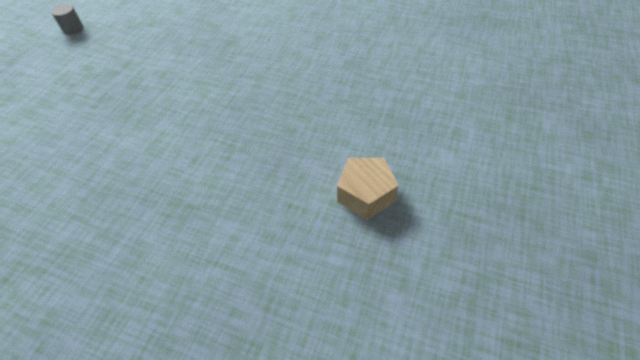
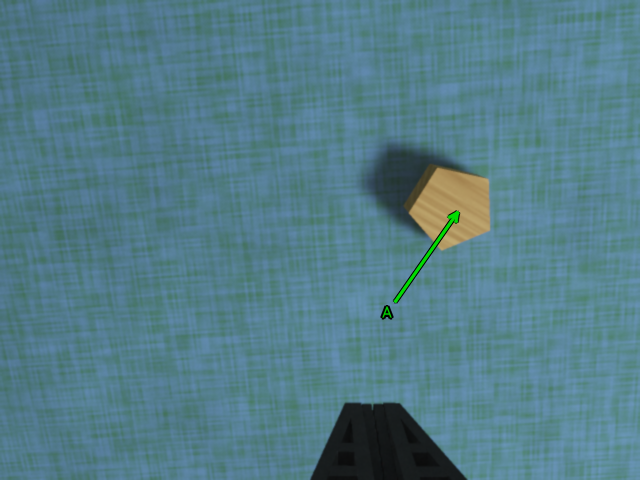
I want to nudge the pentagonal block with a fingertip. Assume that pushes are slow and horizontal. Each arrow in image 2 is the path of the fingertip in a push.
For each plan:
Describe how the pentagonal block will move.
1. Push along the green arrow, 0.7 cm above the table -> It slides, and turns counterclockwise by about 35° (seen from above).
